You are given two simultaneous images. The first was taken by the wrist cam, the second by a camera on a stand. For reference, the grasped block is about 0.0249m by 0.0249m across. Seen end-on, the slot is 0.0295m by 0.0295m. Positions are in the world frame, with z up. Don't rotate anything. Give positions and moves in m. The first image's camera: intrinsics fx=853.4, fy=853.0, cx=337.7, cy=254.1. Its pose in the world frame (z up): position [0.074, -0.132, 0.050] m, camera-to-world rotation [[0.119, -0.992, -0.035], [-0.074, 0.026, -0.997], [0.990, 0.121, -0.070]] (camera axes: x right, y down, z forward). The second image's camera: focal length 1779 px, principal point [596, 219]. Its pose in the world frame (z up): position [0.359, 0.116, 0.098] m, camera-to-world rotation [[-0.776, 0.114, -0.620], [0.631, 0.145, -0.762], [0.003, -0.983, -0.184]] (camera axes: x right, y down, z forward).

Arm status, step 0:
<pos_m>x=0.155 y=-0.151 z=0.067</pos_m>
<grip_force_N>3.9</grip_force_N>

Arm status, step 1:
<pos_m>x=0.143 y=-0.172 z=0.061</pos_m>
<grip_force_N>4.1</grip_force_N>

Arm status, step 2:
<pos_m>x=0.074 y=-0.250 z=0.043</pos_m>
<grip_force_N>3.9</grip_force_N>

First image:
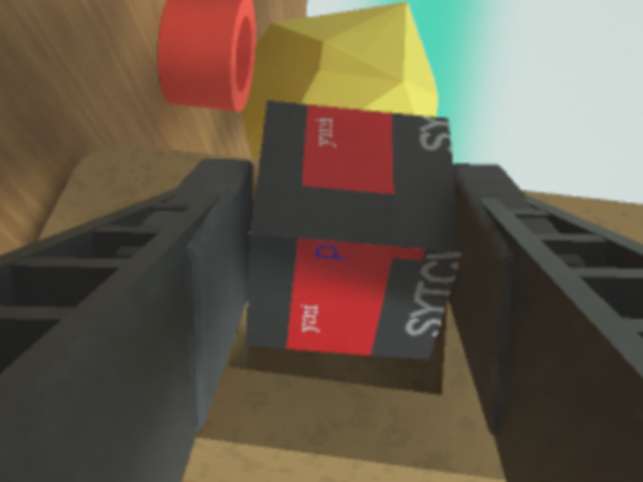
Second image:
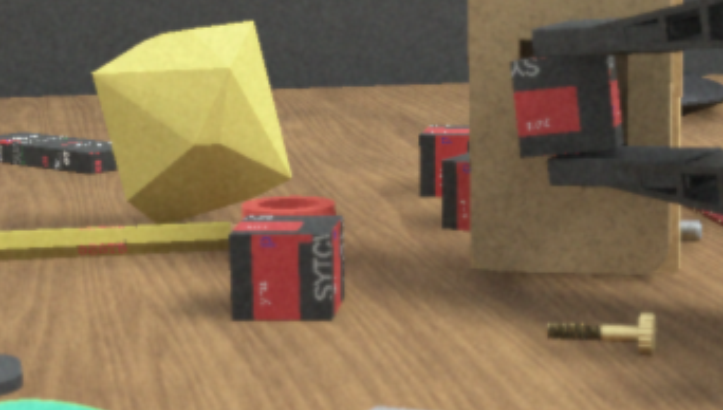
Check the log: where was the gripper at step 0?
x=0.155 y=-0.151 z=0.067

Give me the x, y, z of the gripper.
x=0.074 y=-0.250 z=0.043

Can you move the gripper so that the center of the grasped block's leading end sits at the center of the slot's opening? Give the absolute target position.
x=0.071 y=-0.253 z=0.044
